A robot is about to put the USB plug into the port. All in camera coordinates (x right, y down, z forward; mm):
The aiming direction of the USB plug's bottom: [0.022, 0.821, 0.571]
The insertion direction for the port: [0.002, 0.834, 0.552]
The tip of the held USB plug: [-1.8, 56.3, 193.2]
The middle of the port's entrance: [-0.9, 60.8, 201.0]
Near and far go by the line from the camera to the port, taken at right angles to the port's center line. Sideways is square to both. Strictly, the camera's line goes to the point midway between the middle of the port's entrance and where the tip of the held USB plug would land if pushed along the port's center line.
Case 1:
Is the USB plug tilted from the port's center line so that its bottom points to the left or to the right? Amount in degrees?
Right, 1.2 deg
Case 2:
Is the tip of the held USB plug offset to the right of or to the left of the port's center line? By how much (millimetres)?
Left, 0.9 mm
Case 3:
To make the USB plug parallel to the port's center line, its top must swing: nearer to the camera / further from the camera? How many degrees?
Further, 1.3 deg
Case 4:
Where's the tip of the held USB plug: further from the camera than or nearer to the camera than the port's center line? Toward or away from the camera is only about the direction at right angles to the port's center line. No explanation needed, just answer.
Nearer
